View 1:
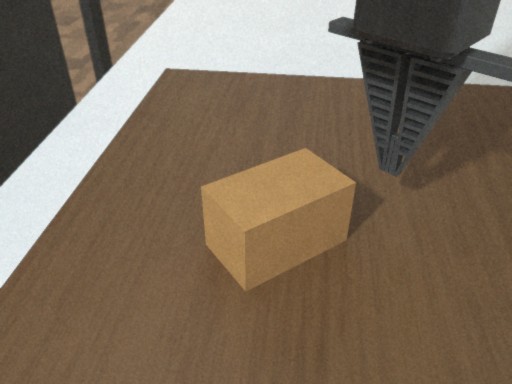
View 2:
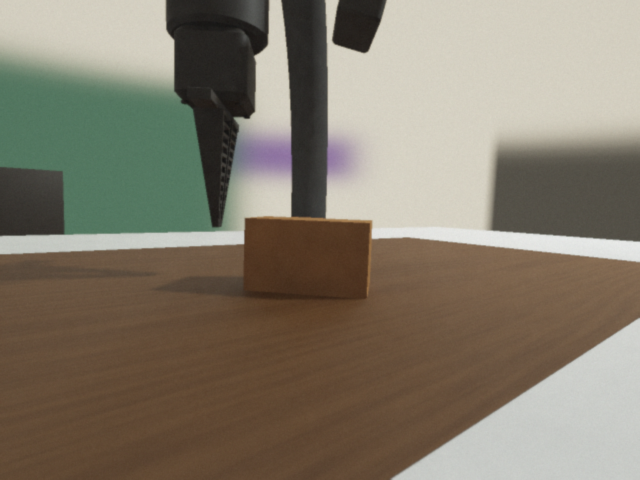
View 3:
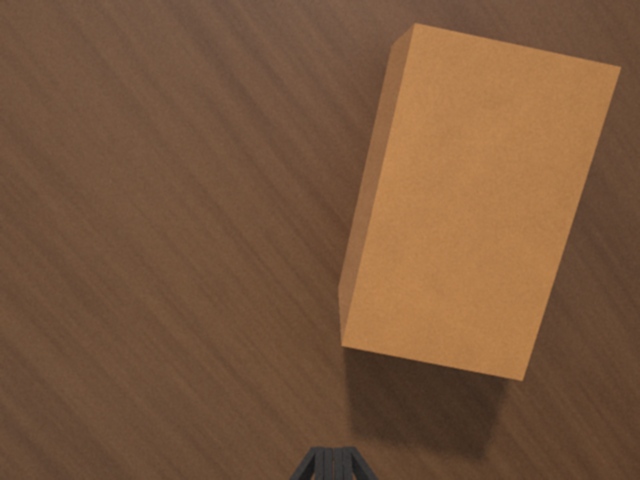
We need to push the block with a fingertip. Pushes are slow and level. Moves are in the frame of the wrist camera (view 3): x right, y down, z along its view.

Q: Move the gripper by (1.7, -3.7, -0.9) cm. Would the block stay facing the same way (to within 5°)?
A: Yes.

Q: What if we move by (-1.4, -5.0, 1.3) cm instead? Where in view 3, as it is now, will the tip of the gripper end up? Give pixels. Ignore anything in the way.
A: (281, 253)

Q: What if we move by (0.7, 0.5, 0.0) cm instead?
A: (362, 473)

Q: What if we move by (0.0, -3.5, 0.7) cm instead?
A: (332, 312)
